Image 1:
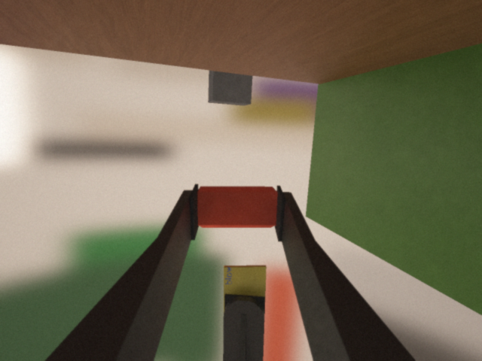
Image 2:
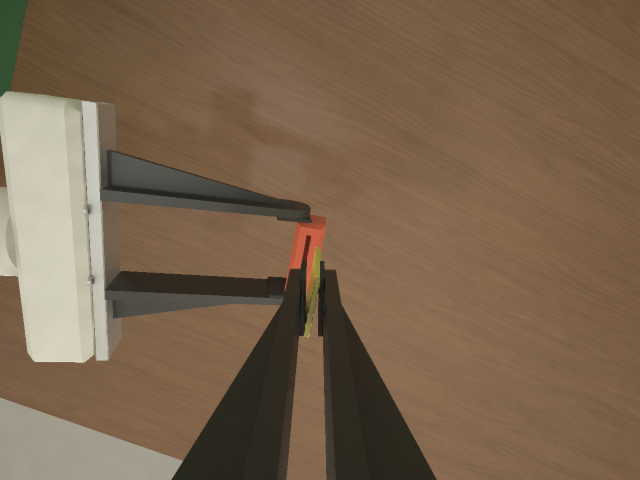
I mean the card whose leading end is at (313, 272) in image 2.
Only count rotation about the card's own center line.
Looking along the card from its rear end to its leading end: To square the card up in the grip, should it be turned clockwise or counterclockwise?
Counterclockwise
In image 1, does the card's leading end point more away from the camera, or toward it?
Toward
